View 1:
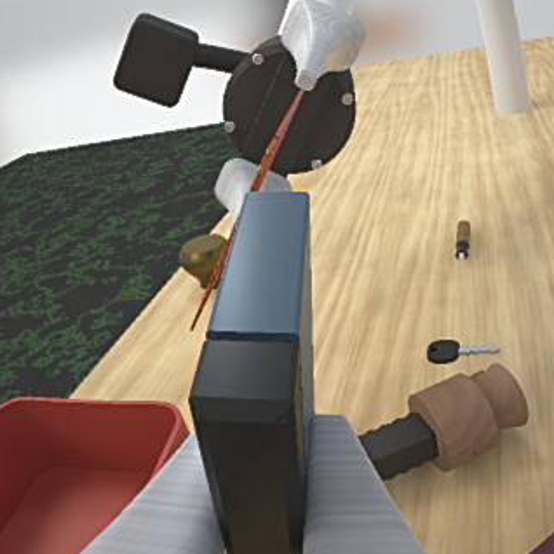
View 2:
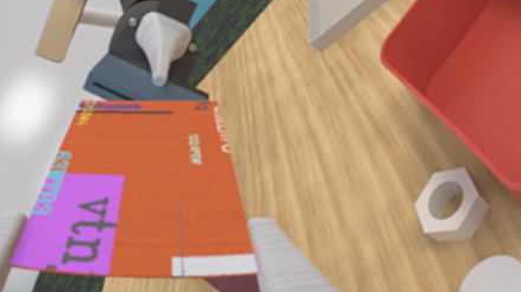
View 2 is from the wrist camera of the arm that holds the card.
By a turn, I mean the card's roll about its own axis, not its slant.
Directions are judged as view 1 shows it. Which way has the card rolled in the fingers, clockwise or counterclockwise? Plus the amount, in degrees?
0 degrees
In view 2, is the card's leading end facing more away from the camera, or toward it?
Away
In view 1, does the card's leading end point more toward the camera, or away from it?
Toward
